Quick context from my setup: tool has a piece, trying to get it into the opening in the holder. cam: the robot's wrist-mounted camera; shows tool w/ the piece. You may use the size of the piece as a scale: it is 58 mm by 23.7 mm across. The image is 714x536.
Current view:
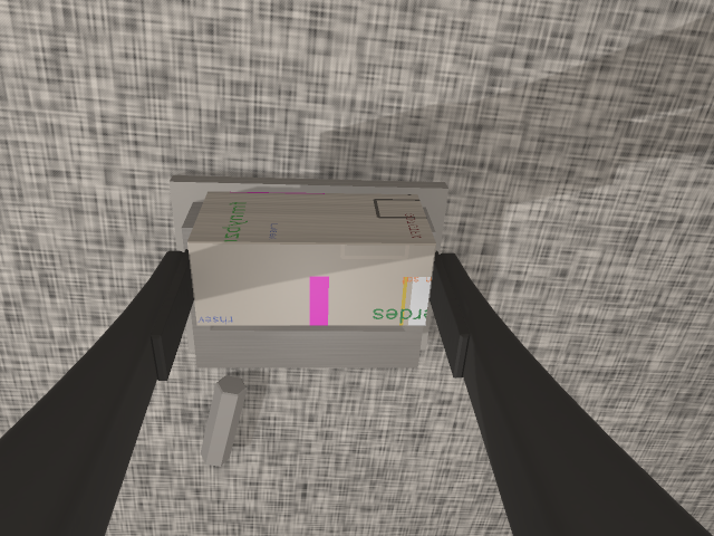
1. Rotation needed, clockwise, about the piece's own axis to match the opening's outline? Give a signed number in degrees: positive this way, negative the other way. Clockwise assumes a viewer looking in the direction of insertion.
1
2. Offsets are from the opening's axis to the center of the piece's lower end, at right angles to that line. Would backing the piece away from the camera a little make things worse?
No
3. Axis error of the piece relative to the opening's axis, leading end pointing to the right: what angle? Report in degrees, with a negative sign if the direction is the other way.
0
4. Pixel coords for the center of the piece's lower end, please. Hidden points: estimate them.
x=313, y=230
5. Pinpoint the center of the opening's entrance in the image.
x=309, y=293
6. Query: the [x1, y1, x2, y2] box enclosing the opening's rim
[210, 257, 407, 326]
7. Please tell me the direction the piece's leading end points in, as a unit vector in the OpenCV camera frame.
[-0.06, -0.50, 0.86]
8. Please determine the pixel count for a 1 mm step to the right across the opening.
3.2
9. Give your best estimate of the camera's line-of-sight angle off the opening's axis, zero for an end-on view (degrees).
33
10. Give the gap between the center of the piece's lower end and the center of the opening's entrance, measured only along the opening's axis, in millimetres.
3.0
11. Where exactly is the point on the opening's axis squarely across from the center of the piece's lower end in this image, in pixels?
x=309, y=298
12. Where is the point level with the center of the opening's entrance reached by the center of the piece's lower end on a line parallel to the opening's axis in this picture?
x=313, y=226
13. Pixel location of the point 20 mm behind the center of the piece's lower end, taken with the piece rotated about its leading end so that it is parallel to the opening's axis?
x=313, y=265
